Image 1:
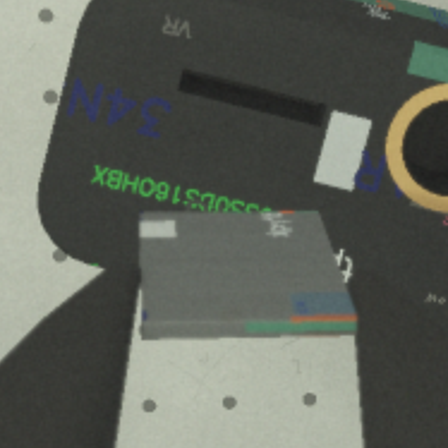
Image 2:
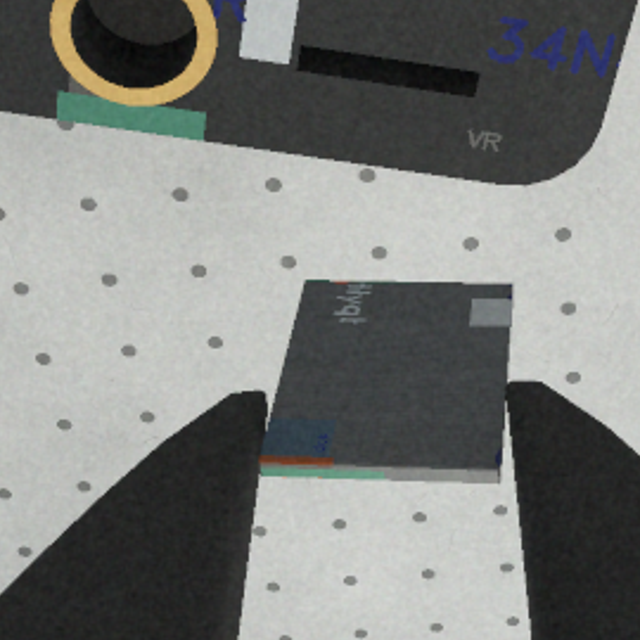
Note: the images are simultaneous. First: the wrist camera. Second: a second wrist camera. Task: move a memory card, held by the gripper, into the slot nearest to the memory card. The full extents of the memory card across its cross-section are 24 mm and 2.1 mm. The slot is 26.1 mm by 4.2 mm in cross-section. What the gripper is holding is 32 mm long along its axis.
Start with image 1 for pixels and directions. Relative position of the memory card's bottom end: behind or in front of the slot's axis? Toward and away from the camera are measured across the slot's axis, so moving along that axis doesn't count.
Behind
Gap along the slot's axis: 55 mm
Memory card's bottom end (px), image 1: [229, 218]
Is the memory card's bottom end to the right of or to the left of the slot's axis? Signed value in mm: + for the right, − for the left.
-2
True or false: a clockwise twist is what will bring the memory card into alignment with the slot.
True
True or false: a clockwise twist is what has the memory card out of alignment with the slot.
False
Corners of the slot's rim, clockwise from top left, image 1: [183, 68], [327, 104], [321, 126], [177, 90]
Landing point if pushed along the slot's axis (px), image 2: [405, 62]
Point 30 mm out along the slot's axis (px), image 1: [250, 151]
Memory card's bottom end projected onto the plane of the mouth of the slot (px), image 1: [238, 104]
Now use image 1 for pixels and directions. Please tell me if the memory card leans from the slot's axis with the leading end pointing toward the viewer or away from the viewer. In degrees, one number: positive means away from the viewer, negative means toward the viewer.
-1
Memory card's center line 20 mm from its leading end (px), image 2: [391, 397]
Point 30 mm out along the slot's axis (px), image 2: [388, 182]
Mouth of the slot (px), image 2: [388, 71]
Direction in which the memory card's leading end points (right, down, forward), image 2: [0.11, -0.57, 0.81]
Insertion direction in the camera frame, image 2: [0.01, -0.59, 0.81]
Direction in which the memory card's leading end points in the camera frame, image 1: [-0.12, -0.16, 0.98]
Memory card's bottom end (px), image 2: [408, 288]
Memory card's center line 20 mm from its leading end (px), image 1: [241, 282]
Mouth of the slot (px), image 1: [252, 97]
